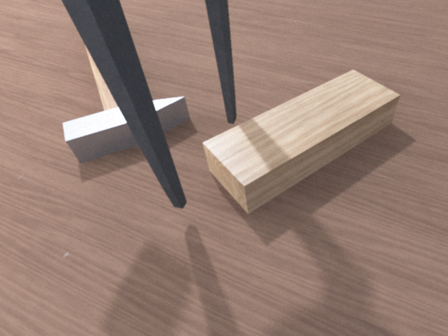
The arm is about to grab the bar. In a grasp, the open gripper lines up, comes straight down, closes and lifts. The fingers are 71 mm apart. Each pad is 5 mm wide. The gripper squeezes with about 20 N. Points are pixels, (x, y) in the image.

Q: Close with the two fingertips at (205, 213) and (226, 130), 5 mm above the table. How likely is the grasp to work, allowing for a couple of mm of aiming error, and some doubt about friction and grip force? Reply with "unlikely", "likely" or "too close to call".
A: unlikely
